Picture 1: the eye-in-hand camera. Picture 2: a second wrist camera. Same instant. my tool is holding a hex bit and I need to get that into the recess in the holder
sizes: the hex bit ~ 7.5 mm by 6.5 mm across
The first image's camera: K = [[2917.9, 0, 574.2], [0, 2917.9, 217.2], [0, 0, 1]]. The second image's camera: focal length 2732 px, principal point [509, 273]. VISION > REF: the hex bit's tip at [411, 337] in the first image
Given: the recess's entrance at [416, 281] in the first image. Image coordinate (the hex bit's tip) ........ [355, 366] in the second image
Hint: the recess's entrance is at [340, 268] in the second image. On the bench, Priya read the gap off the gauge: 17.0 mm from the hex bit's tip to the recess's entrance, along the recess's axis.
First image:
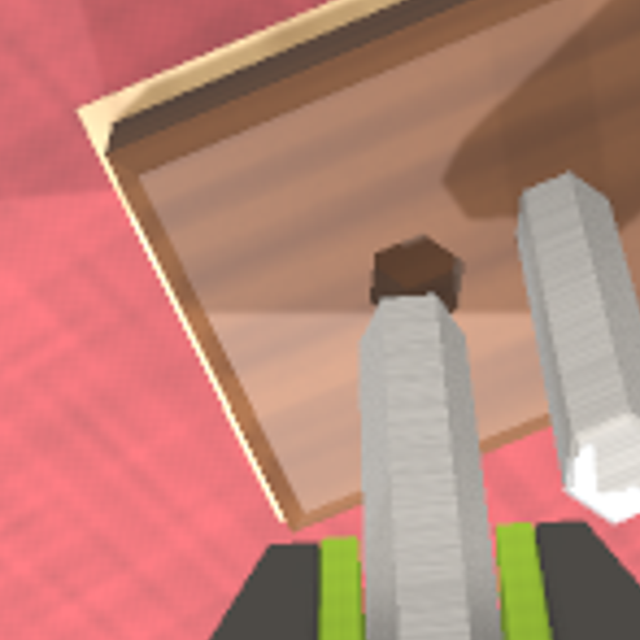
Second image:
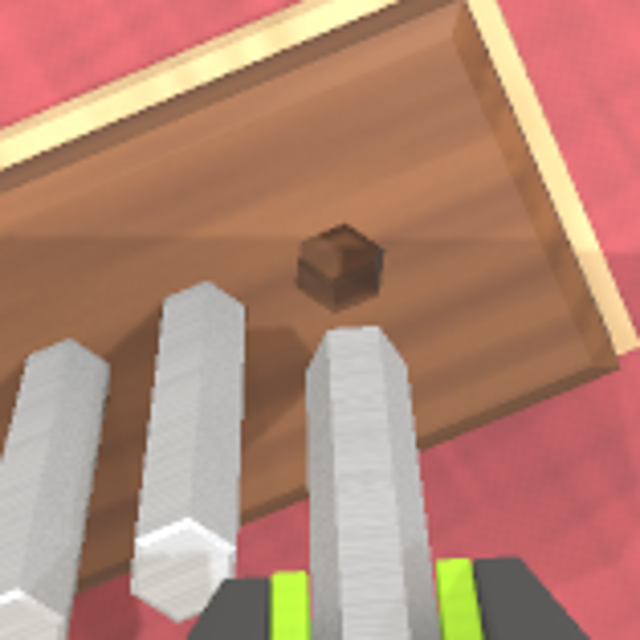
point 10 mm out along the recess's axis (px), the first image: [420, 328]
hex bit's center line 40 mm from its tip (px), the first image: [430, 589]
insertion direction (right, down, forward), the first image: [-0.08, -0.32, 0.94]
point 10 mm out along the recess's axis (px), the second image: [342, 310]
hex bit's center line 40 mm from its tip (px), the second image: [373, 598]
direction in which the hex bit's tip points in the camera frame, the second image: [-0.08, -0.32, 0.94]
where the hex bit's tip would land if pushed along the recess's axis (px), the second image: [350, 292]
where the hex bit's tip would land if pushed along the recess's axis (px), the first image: [405, 256]
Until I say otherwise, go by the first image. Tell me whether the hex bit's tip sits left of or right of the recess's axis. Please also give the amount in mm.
left, 0.7 mm
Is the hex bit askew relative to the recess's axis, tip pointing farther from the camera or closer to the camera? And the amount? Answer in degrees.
0°
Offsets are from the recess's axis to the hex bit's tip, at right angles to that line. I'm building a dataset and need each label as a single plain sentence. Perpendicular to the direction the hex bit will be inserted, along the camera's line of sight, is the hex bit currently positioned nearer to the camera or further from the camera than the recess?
It is positioned nearer to the camera.
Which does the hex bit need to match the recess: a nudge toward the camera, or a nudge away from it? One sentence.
It needs a nudge away from the camera.
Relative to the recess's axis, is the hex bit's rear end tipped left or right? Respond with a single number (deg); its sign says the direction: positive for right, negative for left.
0
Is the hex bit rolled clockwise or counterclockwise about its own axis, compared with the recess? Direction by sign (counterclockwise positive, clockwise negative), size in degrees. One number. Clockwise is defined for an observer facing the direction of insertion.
-19
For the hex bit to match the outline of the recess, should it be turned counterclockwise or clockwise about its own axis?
counterclockwise
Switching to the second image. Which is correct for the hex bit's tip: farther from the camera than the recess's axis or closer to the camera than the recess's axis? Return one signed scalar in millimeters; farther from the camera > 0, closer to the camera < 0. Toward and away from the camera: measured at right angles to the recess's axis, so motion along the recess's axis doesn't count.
2.1
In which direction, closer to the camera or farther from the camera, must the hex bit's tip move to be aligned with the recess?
closer
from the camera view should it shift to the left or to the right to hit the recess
to the left
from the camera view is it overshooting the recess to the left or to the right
to the right
